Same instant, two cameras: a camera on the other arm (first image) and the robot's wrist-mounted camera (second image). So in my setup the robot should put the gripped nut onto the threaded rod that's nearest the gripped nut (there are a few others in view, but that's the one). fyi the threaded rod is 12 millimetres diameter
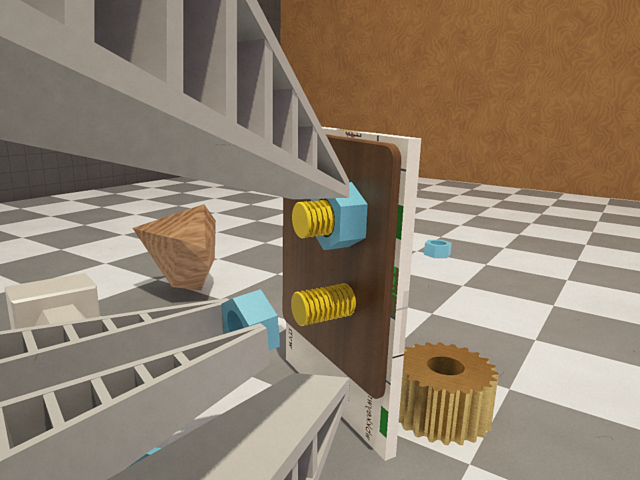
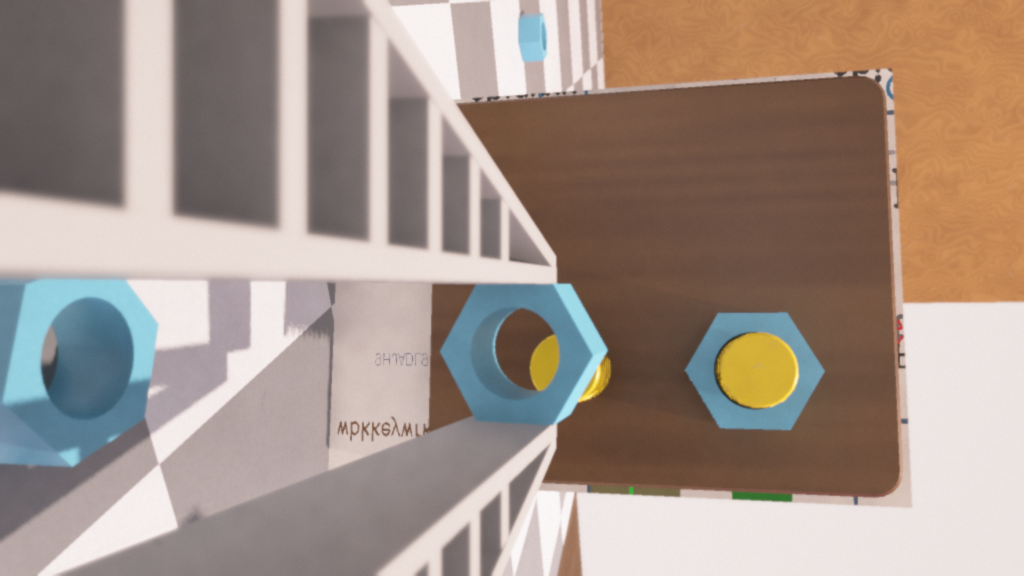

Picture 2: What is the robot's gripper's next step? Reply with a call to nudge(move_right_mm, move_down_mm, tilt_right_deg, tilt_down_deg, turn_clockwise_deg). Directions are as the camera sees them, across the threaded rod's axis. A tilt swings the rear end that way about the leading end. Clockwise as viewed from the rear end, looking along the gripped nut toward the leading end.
nudge(2.7, 2.9, 6, -6, 0)
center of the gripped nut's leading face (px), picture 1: [264, 319]
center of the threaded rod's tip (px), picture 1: [298, 309]
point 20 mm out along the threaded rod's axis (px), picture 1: [241, 320]
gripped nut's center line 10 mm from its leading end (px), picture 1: [236, 329]
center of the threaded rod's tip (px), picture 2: [564, 368]
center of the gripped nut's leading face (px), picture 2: [534, 347]
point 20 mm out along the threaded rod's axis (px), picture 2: [542, 366]
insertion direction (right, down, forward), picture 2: [0.22, 0.11, 0.97]
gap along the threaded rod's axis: 11 mm
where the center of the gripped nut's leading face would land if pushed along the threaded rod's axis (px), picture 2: [547, 350]
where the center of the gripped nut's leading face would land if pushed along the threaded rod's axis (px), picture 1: [294, 313]
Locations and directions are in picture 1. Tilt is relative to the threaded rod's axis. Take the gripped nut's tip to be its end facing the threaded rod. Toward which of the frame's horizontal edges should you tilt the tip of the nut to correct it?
Toward the bottom edge
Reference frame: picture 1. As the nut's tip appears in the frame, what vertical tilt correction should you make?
Tip tilted down
